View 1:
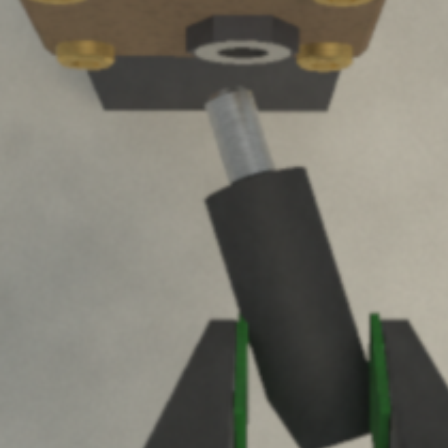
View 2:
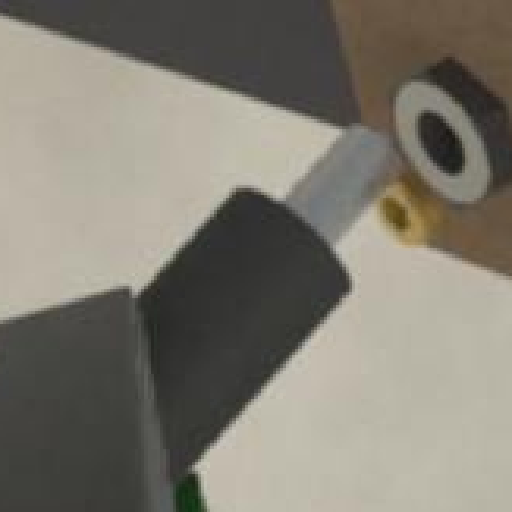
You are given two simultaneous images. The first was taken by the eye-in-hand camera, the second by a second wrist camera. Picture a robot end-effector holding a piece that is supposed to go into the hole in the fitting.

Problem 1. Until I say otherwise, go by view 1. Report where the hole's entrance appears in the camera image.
(242, 52)

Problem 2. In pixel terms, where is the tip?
(226, 92)

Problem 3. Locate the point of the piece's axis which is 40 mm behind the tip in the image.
(333, 433)

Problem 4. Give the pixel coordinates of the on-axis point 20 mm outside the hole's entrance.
(242, 230)

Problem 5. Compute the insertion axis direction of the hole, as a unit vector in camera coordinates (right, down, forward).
[0.00, -1.00, 0.07]

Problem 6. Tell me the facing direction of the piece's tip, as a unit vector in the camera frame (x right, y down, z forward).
[-0.30, -0.95, 0.09]

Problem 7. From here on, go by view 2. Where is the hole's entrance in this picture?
(440, 142)

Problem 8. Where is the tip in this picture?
(382, 141)

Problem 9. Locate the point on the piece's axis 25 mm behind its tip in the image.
(173, 371)

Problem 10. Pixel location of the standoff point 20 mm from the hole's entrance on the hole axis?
(243, 262)

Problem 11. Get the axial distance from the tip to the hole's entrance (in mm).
4.2 mm

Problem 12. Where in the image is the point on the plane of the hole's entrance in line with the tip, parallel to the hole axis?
(422, 117)

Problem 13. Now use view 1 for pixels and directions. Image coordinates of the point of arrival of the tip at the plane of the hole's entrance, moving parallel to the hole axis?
(226, 55)

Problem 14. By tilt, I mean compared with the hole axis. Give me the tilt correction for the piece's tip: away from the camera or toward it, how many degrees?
Toward the camera, 2°

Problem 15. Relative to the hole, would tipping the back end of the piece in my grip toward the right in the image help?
No

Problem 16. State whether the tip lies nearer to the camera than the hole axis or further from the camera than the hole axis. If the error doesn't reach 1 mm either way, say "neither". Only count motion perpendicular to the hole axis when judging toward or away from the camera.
further

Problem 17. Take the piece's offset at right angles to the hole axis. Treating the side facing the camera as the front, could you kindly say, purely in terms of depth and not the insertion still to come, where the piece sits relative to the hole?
Behind it
